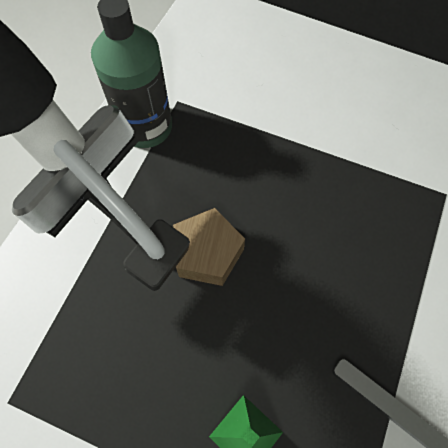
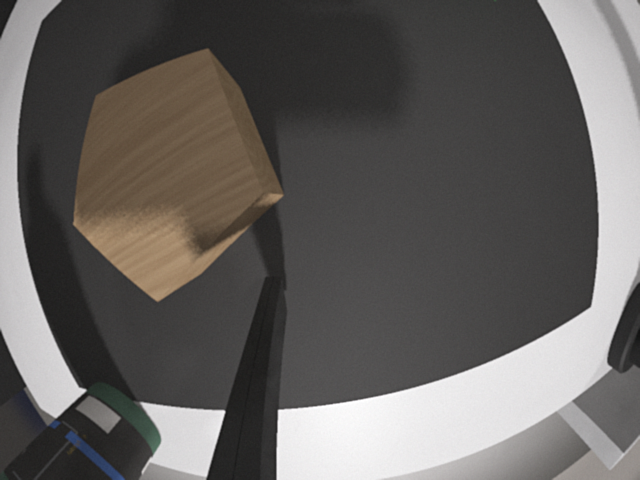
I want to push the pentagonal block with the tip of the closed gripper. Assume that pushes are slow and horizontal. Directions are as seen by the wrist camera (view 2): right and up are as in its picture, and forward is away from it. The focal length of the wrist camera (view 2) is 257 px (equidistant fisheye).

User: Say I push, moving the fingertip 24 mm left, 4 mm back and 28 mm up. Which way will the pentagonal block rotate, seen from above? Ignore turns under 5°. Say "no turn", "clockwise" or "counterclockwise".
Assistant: no turn
